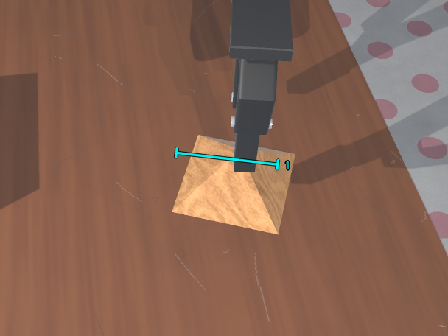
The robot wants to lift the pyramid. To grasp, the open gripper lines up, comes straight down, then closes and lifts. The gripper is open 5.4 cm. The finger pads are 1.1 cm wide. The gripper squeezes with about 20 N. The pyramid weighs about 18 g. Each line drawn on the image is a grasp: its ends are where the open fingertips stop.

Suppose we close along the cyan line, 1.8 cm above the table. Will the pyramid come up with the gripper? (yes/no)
no
